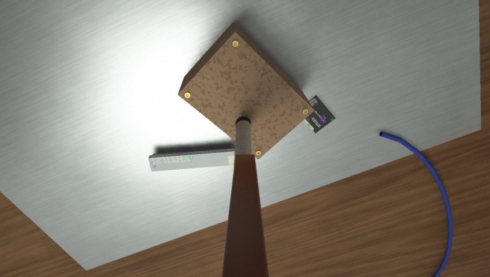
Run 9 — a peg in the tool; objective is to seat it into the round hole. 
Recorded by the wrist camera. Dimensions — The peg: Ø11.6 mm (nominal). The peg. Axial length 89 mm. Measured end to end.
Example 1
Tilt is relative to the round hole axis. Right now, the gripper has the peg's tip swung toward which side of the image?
Right
